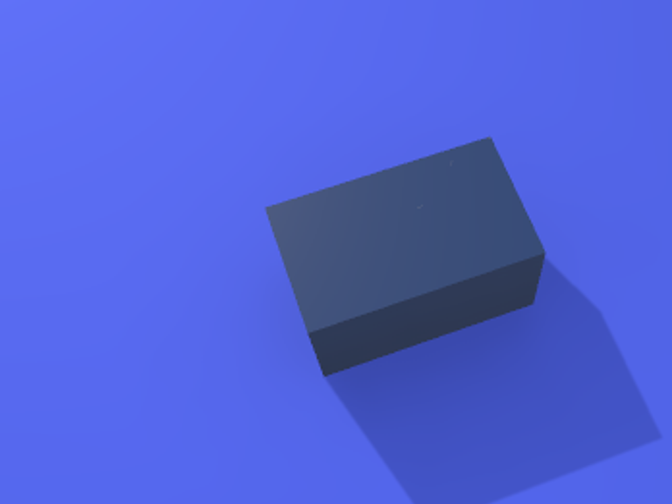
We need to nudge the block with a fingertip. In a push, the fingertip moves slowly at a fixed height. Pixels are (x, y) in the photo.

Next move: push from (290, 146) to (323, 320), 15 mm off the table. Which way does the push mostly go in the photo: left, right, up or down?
down

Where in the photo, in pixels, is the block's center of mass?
(405, 258)

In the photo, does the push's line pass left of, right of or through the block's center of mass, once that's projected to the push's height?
Left of it

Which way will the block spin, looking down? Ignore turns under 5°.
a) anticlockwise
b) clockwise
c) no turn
a
